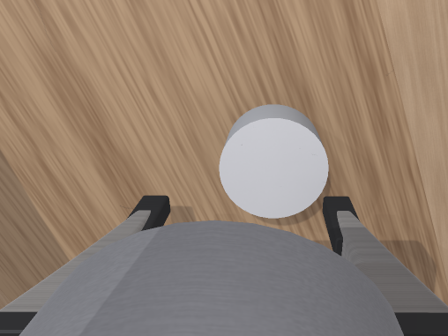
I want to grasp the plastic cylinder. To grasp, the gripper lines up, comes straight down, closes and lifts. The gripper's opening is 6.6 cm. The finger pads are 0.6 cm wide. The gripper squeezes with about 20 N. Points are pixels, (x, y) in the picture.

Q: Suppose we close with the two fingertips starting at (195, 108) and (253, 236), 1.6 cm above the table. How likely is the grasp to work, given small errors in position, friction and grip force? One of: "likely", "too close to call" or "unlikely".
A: unlikely
